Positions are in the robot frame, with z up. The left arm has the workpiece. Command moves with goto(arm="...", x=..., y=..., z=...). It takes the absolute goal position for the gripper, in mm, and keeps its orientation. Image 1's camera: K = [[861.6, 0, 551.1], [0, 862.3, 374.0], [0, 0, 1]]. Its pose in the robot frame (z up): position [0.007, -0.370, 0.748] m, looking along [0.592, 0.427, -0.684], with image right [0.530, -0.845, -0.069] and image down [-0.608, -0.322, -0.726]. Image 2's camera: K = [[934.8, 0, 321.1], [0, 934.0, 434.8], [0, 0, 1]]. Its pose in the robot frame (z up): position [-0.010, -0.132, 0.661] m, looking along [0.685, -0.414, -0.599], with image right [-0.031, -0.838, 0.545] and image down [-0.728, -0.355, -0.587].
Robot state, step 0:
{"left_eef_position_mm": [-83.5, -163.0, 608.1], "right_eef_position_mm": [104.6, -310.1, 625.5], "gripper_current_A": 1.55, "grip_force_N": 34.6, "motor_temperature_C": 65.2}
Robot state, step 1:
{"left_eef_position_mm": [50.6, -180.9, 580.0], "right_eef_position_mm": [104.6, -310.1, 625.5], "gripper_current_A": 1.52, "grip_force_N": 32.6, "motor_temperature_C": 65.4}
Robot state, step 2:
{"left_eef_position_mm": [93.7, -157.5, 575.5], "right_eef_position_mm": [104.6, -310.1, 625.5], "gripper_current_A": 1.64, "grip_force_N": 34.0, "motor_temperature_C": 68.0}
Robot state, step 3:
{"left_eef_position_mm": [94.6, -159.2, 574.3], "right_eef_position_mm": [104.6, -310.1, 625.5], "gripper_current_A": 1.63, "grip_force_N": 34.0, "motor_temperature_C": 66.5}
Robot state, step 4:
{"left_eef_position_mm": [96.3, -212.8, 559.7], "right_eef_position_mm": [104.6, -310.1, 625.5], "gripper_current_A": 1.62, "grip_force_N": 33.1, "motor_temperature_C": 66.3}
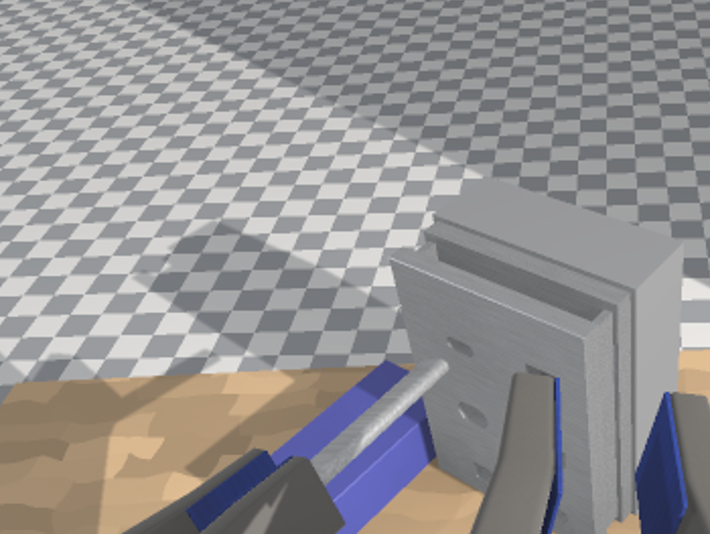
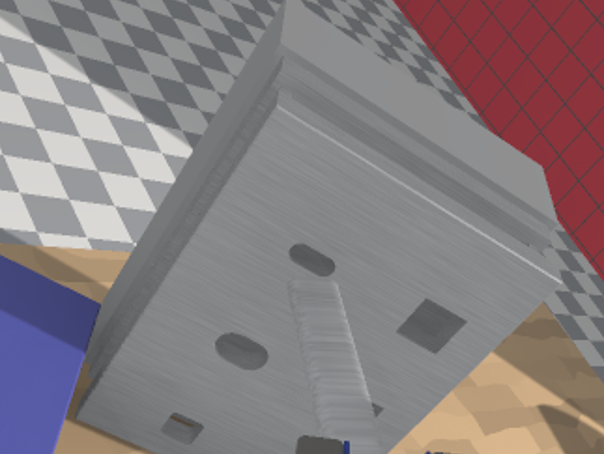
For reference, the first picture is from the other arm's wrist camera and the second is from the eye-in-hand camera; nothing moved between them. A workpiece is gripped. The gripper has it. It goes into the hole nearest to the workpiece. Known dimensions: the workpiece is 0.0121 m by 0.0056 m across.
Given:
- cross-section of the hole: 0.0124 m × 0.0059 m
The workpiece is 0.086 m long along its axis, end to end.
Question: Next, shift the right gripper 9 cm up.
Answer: goto(arm="right", x=104.6, y=-310.1, z=715.5)
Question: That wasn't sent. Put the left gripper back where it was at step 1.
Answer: goto(arm="left", x=50.6, y=-180.9, z=580.0)
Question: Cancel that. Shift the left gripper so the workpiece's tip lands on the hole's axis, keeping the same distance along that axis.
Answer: goto(arm="left", x=96.3, y=-212.9, z=558.6)
